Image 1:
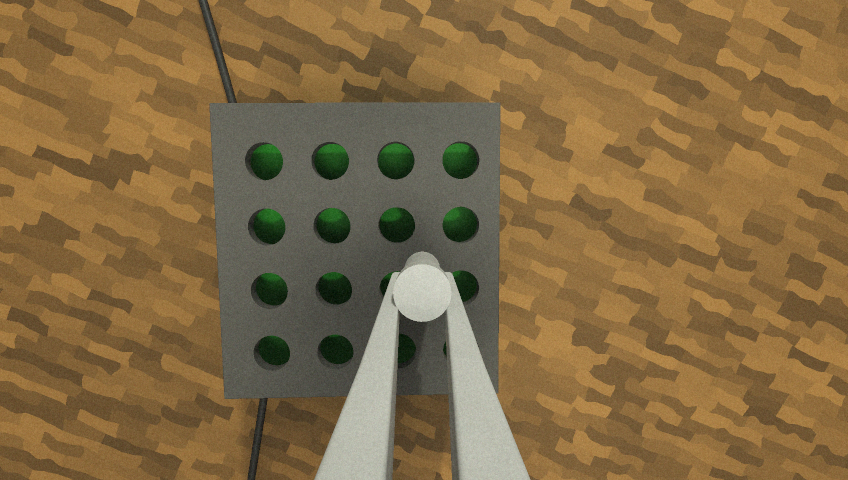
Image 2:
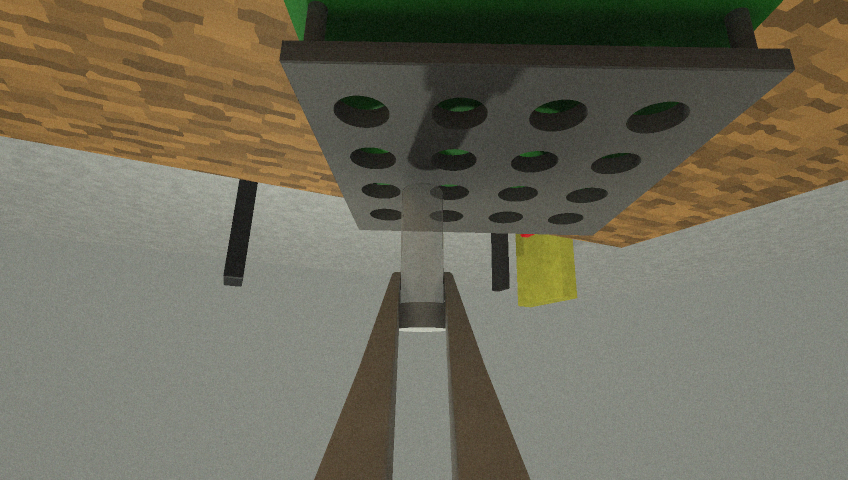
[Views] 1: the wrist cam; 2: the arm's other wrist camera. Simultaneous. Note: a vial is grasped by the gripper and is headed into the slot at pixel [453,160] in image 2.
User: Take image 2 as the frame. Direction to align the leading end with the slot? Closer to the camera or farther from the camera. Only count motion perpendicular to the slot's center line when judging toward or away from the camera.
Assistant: closer

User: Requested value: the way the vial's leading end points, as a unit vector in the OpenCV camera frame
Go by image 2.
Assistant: [0.00, -0.96, 0.29]

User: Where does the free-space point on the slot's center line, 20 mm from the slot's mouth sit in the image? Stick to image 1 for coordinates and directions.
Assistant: [395, 300]

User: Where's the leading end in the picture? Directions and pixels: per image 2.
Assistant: [422, 190]

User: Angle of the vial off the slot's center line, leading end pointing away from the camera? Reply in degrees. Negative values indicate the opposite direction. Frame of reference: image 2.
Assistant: -1

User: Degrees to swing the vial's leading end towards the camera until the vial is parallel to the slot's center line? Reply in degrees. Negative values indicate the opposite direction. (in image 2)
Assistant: -1

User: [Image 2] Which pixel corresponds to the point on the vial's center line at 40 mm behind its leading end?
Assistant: [422, 306]

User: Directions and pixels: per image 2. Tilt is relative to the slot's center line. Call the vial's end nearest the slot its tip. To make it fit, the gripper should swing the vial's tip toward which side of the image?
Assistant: Right

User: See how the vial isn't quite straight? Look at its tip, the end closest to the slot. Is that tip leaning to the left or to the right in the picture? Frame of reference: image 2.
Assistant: Left

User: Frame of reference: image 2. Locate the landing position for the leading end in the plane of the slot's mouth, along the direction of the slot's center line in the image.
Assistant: [422, 172]

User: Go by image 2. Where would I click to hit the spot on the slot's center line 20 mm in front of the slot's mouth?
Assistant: [453, 218]

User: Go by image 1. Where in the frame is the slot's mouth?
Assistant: [397, 289]

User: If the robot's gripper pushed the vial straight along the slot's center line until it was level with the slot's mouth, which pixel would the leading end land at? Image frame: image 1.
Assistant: [421, 266]

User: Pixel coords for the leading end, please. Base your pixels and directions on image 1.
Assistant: [422, 268]
